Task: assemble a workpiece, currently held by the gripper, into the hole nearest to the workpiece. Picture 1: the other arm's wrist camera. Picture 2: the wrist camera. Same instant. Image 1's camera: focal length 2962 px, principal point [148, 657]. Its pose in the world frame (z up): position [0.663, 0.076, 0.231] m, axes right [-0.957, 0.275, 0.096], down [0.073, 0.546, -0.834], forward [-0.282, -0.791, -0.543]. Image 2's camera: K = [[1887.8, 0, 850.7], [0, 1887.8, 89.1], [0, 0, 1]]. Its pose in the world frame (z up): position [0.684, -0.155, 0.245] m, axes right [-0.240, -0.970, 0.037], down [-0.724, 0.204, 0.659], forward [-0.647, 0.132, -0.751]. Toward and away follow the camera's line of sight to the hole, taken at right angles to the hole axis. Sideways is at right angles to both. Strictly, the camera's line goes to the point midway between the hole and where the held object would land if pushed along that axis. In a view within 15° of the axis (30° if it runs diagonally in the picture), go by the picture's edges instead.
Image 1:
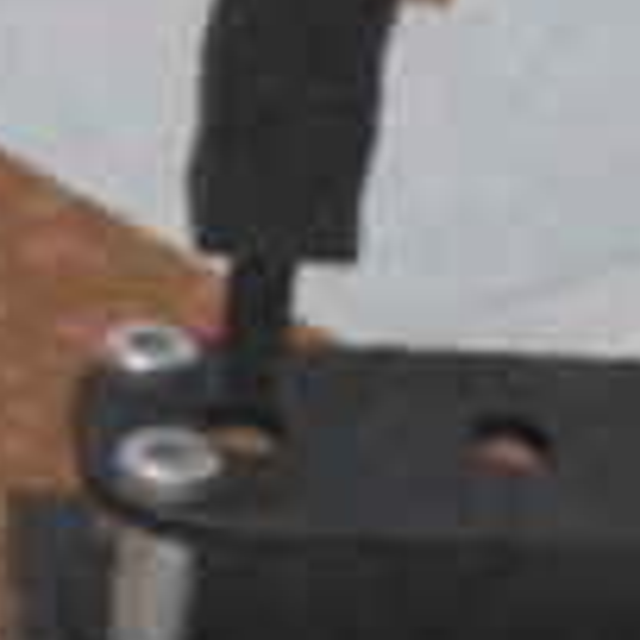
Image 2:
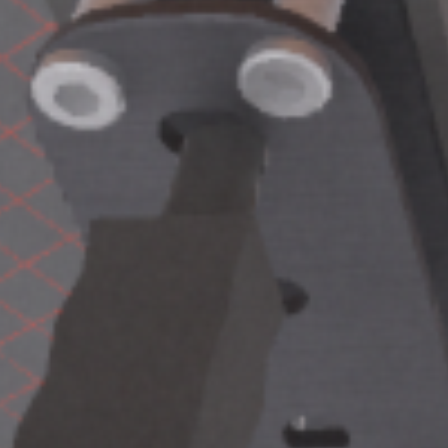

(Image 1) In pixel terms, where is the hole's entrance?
[245, 425]

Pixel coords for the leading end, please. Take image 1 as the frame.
[244, 397]

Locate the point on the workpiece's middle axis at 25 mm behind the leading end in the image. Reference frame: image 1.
[294, 43]

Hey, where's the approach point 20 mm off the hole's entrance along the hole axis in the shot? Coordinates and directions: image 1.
[281, 147]

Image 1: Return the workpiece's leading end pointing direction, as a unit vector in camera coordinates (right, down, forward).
[-0.11, 0.84, 0.54]

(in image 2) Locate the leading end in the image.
[227, 144]

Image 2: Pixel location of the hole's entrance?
[206, 134]

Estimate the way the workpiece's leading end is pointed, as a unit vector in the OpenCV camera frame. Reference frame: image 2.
[-0.04, -0.67, 0.74]

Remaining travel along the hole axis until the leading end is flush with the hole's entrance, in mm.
1.2 mm

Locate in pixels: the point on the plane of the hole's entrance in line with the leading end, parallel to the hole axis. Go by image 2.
[230, 133]

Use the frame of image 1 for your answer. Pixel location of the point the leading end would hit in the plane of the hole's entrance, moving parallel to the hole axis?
[242, 412]

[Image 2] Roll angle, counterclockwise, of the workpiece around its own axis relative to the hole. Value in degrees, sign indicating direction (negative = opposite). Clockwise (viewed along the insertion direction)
-2

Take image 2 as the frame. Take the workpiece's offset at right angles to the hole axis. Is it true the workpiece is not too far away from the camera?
Yes

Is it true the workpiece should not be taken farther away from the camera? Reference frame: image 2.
No

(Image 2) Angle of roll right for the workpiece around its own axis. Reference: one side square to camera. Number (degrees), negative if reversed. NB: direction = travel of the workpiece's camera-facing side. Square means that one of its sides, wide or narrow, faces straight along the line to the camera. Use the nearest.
-24

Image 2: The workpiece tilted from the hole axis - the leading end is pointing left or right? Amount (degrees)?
left, 1°

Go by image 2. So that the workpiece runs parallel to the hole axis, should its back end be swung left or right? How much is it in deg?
left, 1°

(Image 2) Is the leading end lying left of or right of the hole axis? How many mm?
right, 1.7 mm

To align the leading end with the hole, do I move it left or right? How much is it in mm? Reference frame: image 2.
left, 1.7 mm
